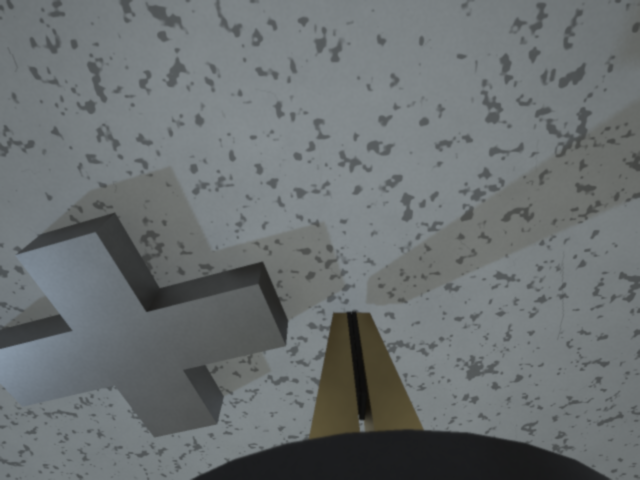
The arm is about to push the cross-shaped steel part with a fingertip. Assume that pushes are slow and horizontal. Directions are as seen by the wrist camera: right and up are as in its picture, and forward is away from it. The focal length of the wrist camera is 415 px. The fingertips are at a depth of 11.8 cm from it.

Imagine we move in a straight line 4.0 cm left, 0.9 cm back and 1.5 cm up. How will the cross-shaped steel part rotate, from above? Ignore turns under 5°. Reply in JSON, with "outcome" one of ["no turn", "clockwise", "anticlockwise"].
{"outcome": "anticlockwise"}

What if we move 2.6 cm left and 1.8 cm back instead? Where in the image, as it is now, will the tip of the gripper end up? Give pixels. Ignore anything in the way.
(246, 338)

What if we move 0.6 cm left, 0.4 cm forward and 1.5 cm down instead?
(327, 370)

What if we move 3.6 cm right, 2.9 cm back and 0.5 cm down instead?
(528, 371)

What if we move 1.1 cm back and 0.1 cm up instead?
(353, 327)
